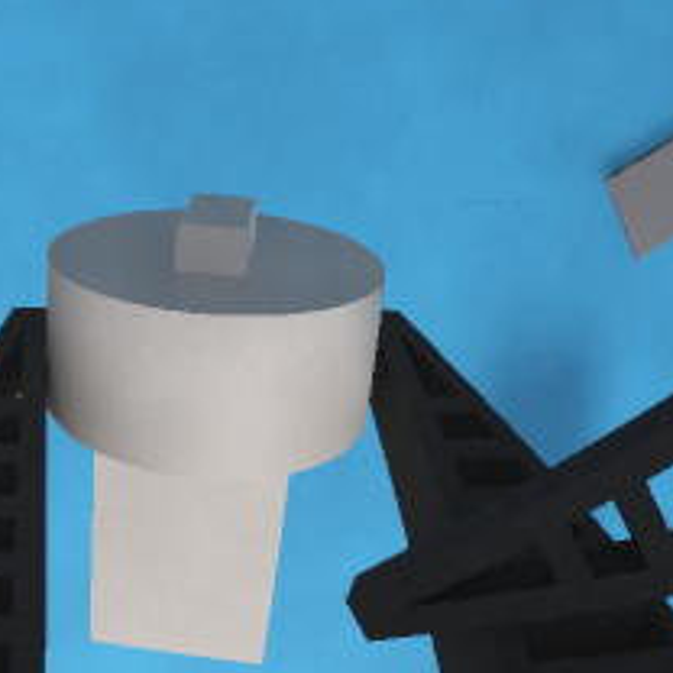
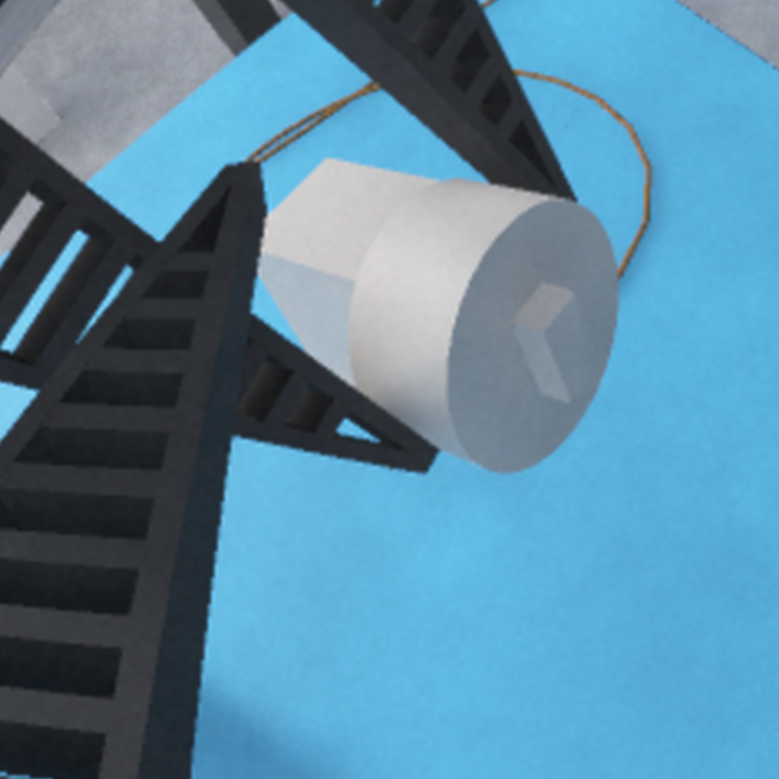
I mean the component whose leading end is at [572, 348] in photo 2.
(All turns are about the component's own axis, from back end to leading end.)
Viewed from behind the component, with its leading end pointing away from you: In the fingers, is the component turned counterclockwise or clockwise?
Counterclockwise
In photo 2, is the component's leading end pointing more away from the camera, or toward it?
Toward
